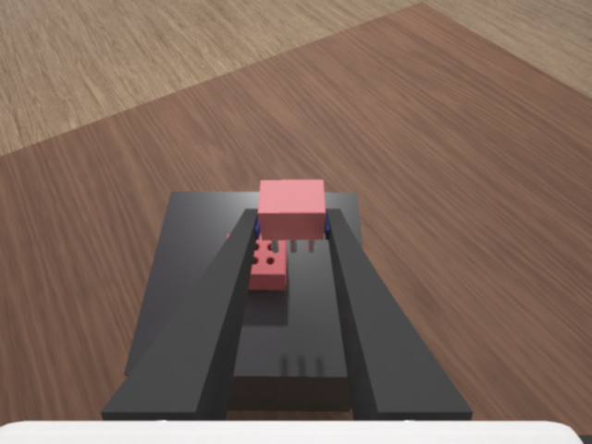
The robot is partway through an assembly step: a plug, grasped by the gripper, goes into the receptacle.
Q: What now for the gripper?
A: Tilt the plug's back end 3 degrees to the near side, pivoting on its tip. Shift the plug 18.8 mm left and 9.0 mm to the far side. Then slide it straight in.

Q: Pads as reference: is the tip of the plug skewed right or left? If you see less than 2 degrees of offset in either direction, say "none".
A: none

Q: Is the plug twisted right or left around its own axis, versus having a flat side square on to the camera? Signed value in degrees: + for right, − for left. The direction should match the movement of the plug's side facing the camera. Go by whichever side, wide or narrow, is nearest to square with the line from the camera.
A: -2

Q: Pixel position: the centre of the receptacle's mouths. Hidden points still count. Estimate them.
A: (255, 253)

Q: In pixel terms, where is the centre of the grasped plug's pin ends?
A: (293, 242)

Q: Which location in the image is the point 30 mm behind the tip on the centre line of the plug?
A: (291, 199)

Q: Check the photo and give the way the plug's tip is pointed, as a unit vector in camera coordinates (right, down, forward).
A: [0.02, 0.61, 0.80]

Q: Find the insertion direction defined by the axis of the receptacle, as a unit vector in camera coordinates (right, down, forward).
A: [0.00, 0.57, 0.82]

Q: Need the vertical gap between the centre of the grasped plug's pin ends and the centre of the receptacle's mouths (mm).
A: 21.9 mm

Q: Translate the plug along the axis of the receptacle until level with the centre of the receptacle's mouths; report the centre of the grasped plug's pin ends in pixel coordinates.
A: (293, 265)
